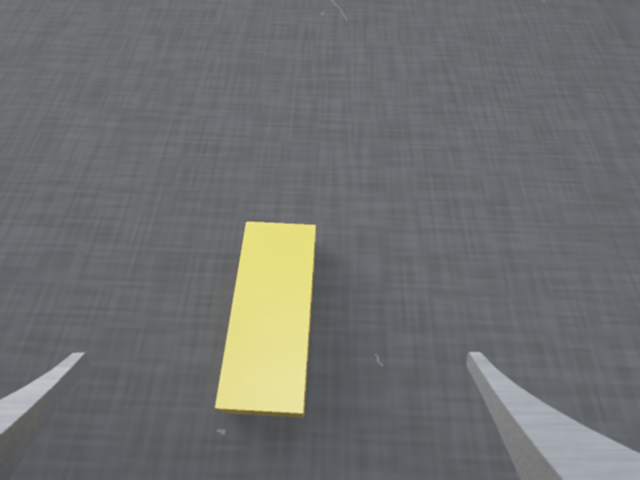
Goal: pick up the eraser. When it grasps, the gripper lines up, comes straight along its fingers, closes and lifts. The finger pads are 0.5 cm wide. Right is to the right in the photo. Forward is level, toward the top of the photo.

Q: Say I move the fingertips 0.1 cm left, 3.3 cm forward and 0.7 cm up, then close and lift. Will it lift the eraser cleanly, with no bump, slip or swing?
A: No

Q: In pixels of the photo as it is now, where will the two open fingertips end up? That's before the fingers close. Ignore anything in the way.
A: (104, 242) and (451, 242)
